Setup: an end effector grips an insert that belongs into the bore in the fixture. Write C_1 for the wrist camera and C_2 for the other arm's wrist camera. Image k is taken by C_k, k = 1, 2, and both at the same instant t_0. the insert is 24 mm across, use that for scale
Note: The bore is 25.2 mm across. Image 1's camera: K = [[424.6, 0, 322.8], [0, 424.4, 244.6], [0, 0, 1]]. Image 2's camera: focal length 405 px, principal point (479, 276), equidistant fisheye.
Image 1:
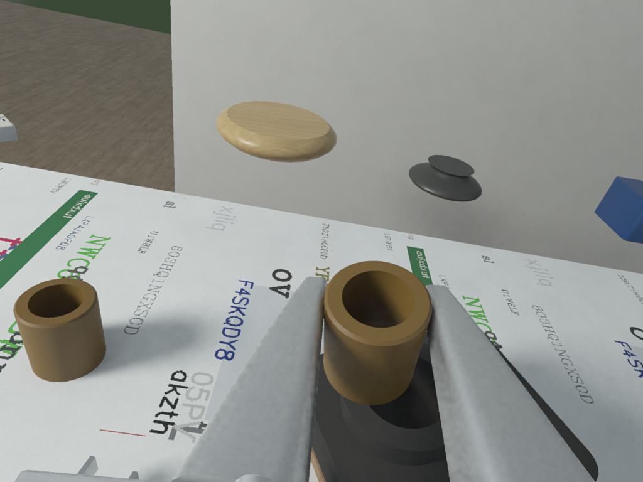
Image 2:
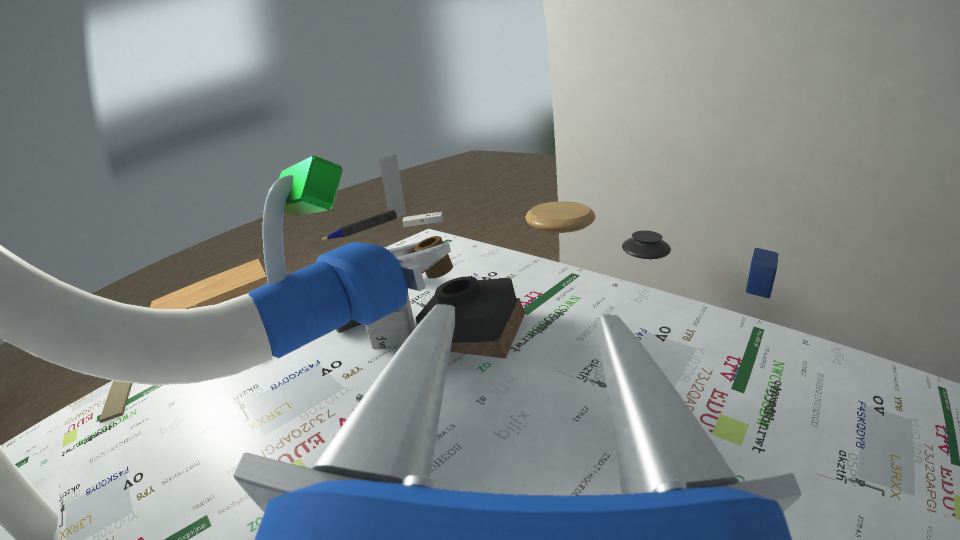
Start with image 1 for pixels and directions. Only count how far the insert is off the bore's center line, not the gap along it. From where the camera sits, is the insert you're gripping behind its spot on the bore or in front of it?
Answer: In front
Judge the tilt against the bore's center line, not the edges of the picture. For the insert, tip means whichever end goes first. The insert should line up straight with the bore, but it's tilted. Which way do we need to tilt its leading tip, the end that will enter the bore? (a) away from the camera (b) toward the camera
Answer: b
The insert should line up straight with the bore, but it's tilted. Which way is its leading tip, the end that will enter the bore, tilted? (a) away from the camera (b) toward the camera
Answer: a
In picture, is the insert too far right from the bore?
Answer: No
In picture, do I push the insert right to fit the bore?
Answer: Yes
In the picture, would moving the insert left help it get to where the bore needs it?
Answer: No
